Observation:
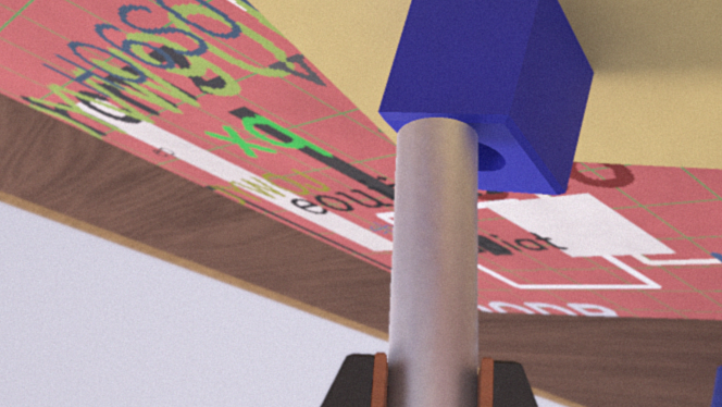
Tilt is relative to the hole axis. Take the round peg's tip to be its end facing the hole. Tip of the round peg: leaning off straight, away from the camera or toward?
Away
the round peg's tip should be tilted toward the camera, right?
yes
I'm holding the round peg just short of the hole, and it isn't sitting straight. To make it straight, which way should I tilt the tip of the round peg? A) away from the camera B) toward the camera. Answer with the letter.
B
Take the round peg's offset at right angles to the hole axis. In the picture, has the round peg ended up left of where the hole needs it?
Yes
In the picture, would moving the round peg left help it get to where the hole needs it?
No
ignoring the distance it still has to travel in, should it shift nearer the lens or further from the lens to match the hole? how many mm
further from the lens, 11 mm
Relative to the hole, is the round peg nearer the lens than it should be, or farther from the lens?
Nearer
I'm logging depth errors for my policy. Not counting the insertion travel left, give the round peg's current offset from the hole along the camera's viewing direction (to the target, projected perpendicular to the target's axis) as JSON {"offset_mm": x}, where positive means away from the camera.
{"offset_mm": -11}
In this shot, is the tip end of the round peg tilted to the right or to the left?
It's tilted to the left.
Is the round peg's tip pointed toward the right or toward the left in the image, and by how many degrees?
Toward the left, 13°
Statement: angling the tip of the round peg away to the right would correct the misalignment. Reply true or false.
true
